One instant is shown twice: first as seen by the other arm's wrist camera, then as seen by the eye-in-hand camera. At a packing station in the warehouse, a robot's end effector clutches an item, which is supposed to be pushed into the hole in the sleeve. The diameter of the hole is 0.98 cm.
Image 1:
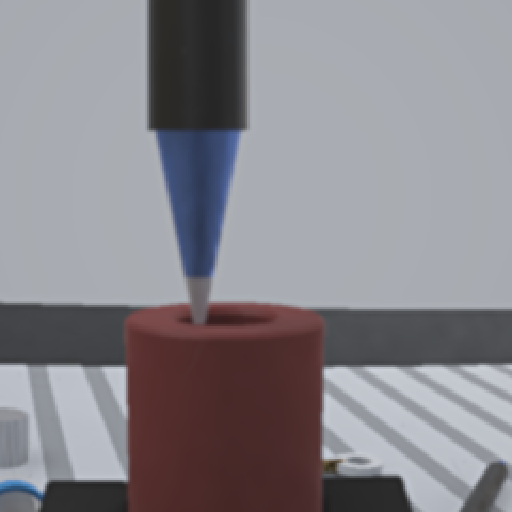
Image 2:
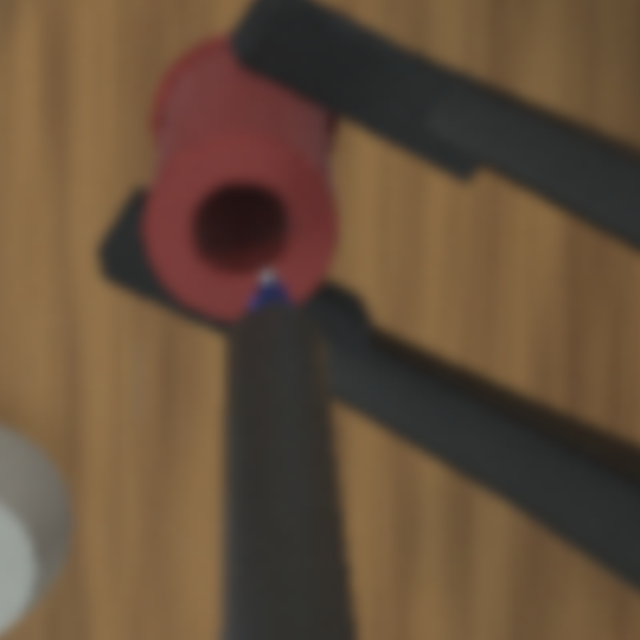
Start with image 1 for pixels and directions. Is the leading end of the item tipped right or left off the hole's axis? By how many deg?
0°
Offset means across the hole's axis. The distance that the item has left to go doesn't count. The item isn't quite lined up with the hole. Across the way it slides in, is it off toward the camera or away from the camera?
toward
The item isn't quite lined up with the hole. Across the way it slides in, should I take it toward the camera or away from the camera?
away
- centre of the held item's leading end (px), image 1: [199, 323]
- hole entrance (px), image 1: [225, 316]
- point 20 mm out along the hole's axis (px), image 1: [225, 110]
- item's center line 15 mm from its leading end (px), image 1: [198, 162]
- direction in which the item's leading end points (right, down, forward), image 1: [0.00, 1.00, 0.08]
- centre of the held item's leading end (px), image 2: [270, 274]
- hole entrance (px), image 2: [241, 229]
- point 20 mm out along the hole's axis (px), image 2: [239, 307]
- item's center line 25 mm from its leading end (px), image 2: [275, 385]
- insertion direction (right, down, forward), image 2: [0.00, -0.15, 0.99]
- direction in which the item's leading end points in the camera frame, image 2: [-0.01, -0.16, 0.99]
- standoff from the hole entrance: 0.2 mm
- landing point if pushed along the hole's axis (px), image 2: [270, 273]
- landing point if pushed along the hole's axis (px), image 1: [199, 325]
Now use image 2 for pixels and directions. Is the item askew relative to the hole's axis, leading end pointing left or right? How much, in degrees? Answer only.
left, 1°
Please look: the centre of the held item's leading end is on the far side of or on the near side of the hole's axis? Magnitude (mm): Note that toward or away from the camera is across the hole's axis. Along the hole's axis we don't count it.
far side, 4.5 mm
